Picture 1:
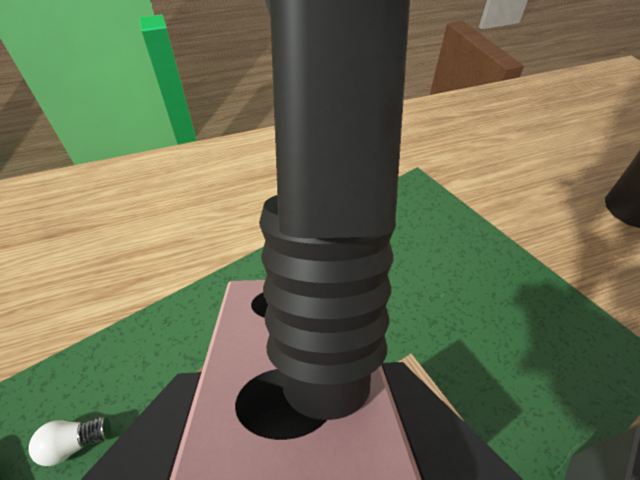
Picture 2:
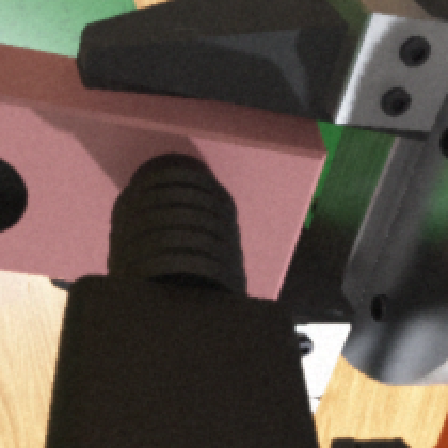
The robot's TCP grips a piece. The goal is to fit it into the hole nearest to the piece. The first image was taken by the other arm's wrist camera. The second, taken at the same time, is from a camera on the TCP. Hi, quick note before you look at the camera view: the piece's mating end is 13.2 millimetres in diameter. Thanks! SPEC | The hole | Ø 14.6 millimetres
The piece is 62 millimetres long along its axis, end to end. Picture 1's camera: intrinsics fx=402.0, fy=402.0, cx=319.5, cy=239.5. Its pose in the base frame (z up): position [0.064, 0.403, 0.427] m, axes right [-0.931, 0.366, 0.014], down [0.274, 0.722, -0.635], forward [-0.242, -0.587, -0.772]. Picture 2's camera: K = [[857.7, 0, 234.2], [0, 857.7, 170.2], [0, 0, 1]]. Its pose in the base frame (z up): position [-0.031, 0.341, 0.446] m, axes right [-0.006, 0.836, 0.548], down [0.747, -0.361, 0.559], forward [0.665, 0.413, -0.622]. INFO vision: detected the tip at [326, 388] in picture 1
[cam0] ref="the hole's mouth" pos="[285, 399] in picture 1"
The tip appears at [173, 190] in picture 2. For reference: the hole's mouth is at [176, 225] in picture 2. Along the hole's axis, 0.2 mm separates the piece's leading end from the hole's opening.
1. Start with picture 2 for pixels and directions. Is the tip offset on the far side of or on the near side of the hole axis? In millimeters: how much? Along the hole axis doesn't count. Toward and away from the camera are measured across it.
near side, 6.5 mm
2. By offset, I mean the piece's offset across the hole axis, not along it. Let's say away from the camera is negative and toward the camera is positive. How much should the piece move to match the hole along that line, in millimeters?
-6.5 mm
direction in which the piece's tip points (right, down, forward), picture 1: [0.00, 0.94, 0.35]
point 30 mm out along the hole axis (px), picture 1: [278, 202]
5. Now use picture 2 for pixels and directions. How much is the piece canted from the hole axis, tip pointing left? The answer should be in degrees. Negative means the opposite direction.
0
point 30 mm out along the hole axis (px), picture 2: [181, 371]
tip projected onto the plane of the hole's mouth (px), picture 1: [326, 389]
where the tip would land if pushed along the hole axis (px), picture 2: [173, 189]
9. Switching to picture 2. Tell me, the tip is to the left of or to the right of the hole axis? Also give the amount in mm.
left, 0.2 mm
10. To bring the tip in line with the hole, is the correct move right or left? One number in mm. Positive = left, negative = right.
-0.2
